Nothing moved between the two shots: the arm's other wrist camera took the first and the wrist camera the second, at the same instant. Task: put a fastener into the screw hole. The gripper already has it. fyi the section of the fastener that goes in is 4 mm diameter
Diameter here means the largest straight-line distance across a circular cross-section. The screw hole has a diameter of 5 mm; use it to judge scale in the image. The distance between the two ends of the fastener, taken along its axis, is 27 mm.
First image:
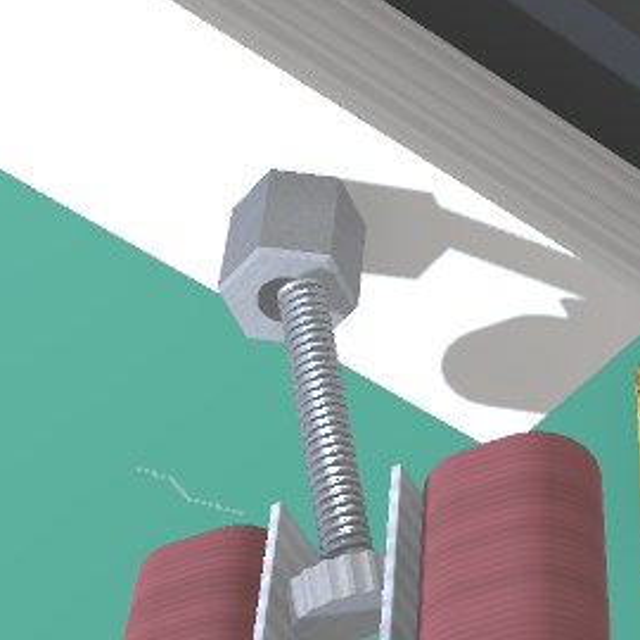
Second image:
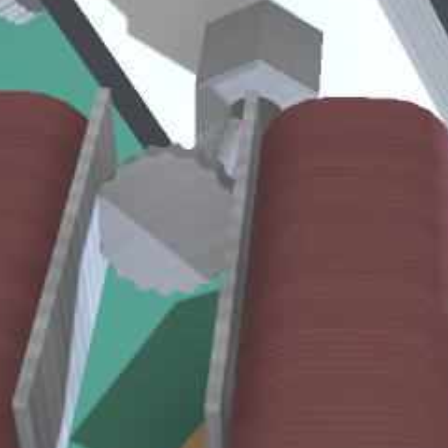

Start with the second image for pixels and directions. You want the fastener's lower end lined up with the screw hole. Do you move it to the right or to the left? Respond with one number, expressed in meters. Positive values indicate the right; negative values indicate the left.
+0.0018

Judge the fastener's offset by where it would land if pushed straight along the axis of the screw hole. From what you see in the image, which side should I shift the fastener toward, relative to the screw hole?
The right

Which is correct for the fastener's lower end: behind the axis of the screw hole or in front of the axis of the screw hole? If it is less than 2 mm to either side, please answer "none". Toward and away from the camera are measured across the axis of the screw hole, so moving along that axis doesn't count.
none

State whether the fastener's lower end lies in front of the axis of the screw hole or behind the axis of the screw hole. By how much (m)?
0.0015 m behind

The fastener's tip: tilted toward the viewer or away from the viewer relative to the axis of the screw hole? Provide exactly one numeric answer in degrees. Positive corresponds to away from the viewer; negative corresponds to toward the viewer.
+22

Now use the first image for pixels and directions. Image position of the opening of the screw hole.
(287,300)

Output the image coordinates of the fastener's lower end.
(301,289)

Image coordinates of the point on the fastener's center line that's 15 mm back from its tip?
(332,464)

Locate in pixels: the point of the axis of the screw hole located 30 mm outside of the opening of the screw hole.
(244,610)

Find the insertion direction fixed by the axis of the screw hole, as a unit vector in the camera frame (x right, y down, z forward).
[-0.01, -0.53, 0.84]

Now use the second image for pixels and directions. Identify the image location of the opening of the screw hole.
(255,121)

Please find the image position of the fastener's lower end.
(231,139)

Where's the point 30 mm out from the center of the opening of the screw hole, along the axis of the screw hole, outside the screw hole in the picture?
(224,377)

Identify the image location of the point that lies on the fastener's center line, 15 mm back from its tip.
(198,182)

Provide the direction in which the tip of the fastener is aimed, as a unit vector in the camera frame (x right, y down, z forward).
[0.07, -0.26, 0.96]

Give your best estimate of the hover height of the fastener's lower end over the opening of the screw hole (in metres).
0.0008

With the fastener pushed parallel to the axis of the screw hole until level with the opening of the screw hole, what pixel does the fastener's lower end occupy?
(232,134)

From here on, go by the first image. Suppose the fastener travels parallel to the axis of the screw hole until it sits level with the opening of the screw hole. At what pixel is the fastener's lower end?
(302,282)
